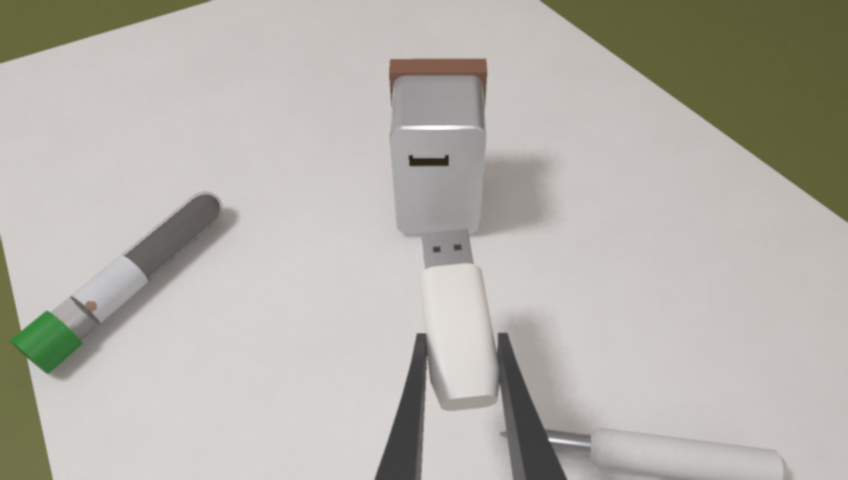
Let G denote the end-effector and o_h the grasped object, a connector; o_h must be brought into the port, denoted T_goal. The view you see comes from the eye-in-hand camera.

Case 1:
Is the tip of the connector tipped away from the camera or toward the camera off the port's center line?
toward
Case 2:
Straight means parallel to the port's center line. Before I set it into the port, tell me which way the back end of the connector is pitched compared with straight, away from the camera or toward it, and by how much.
Away from the camera by 3.3°
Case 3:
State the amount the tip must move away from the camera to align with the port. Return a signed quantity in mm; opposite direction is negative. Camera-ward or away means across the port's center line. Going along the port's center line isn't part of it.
7
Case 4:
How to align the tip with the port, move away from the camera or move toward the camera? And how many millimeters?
away, 7 mm
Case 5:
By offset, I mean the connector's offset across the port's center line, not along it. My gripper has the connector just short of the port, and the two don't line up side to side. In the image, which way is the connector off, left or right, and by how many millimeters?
Right, 4 mm
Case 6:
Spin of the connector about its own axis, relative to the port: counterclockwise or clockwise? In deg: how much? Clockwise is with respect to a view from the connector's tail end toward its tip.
counterclockwise, 1.0°
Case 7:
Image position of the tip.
[444, 235]
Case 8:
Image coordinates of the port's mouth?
[428, 160]
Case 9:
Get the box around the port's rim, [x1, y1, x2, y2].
[408, 154, 449, 166]
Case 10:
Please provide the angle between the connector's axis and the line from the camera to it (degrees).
53.7°
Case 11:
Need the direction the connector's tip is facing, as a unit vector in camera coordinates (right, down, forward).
[-0.10, -0.80, 0.59]
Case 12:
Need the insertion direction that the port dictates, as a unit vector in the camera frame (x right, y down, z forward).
[0.02, -0.77, 0.64]
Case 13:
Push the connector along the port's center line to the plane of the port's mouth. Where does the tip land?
[444, 142]
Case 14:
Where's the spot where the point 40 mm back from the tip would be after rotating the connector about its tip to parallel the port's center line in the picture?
[445, 376]
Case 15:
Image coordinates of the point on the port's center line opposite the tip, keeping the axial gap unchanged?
[427, 252]
